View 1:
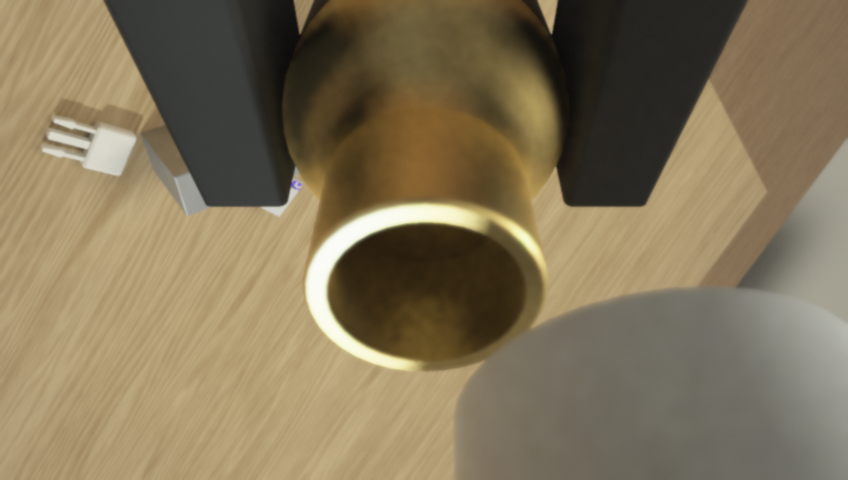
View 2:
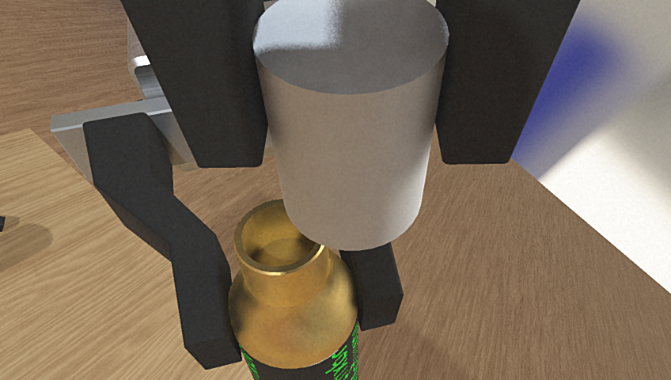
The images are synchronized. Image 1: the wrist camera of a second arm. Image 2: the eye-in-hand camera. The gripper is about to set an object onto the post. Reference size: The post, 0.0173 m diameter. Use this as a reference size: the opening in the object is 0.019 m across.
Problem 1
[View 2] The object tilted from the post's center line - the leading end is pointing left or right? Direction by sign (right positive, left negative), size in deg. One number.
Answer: 0
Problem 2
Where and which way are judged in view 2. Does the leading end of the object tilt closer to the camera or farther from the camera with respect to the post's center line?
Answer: farther
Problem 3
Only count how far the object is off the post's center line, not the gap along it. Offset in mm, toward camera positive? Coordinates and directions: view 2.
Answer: -0.6 mm
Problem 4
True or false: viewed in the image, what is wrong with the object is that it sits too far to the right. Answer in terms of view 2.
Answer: True
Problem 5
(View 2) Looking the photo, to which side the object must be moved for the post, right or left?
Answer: Left
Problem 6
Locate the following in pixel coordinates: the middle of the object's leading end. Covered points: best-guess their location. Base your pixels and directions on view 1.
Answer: (649, 415)
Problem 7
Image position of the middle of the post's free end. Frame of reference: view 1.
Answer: (425, 298)
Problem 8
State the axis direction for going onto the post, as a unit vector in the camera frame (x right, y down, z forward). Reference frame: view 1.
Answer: [0.00, -0.64, 0.77]
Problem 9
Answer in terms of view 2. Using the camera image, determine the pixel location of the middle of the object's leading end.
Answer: (352, 192)
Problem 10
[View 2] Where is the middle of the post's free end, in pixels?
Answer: (279, 233)
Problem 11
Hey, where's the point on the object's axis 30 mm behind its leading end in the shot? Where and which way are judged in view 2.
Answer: (350, 44)
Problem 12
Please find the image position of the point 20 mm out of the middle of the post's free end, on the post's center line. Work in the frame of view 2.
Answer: (264, 156)
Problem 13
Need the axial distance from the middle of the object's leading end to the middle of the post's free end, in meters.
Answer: 0.0087 m
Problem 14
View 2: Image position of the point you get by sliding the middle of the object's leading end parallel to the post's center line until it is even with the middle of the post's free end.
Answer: (352, 222)
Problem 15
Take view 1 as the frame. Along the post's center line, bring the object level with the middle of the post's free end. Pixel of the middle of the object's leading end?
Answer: (615, 309)
